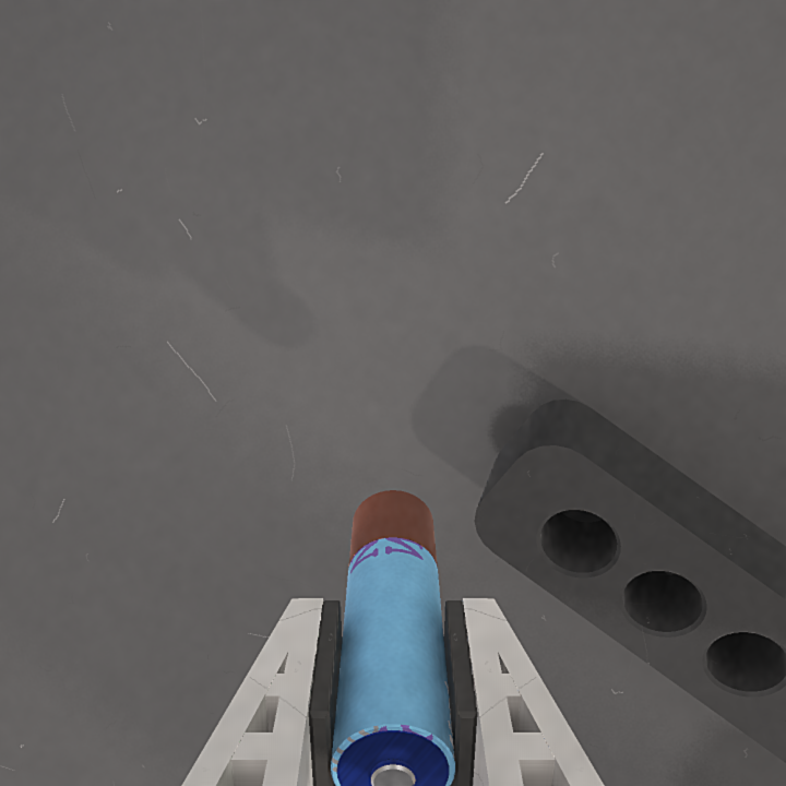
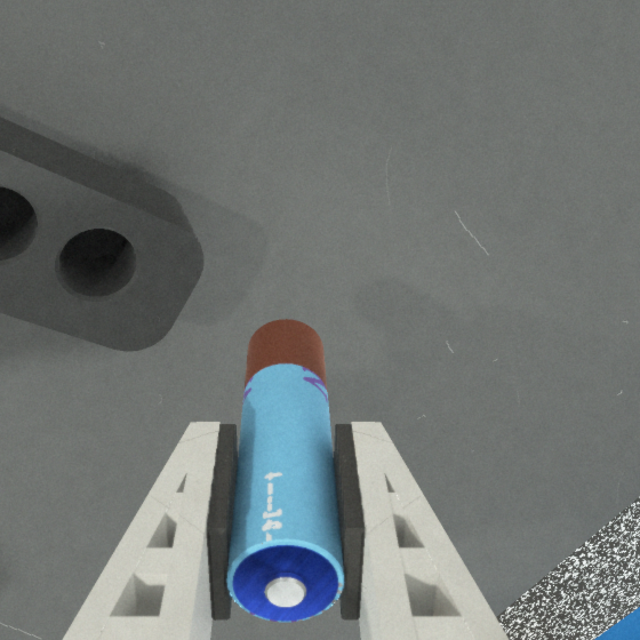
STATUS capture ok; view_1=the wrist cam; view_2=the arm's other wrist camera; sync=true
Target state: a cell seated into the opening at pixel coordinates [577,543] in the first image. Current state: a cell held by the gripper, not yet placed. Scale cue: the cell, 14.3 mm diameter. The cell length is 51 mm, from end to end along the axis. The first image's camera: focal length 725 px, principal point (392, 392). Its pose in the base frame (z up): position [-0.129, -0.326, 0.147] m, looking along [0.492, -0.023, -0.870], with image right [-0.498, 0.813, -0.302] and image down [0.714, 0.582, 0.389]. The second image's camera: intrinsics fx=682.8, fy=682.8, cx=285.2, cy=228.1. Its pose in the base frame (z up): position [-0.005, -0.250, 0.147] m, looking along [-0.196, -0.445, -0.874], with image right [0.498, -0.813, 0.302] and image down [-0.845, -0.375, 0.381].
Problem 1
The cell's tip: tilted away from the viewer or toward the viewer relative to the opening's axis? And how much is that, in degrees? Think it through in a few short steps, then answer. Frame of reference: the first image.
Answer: If it were straight, the cell would be seen about 38° from end-on
It's seen about 34° from end-on
Its tail end leans 38 - 34 = 4° toward the viewer, so its tip points away from the viewer
=> 4 deg away

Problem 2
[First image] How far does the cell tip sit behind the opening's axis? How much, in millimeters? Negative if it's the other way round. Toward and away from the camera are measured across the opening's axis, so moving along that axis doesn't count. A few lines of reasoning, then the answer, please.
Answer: The first image: tip at (393, 523), opening at (577, 543)
The second image: tip at (285, 350), opening at (98, 264)
Let g be the gap along the axis, d the offset away from the first image's camera, and s the offset to the right in the first image
s ≈ -33.4 mm
In the first image it looks 2.5 mm out along the axis: 0.57 g + 0.81 d + 0.16 s = 2.5
In the second image it looks 21.2 mm out along the axis: 0.43 g - 0.88 d - 0.2 s = 21.2
Solving: g = 22.0 mm, d = -5.8 mm
=> -5.8

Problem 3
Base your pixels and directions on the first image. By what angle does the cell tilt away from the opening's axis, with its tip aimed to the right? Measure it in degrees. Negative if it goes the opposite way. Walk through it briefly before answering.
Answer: Tip at (393, 523)
50 mm back along its center line: (393, 772)
If it were straight, that would be at (264, 756)
The difference has a component of 127.5 px to the right
At about 8.65 px/mm, that's 127.5 / 8.65 = 14.7 mm
Its tail end leans asin(14.7 / 50) = 17° that way, so its tip points to the left
=> -17

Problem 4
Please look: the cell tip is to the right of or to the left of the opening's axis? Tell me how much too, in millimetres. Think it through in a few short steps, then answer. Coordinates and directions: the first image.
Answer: Tip at (393, 523), opening at (577, 543)
Gap along the axis ≈ 21.8 mm
Pushed straight in, it lands at (425, 465)
Its miss has a component of 169.4 px to the left
Scale that way ≈ 5.07 px/mm
Offset = 169.4 / 5.07 = 33.4 mm
=> 33.4 mm left
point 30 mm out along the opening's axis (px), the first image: (563, 649)
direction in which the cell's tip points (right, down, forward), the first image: [0.00, -0.40, 0.91]
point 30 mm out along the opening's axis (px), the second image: (110, 346)
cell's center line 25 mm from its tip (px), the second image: (285, 442)
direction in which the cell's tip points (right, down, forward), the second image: [0.00, -0.40, 0.91]
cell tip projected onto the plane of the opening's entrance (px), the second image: (255, 296)
